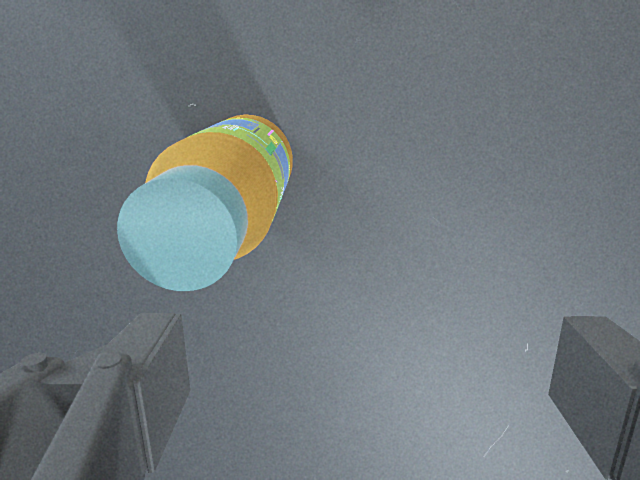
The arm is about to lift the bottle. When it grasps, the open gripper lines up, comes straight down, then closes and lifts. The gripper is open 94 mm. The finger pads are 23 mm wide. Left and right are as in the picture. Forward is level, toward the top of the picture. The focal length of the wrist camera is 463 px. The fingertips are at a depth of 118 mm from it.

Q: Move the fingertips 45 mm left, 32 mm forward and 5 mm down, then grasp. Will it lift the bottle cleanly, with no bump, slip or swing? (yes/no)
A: yes
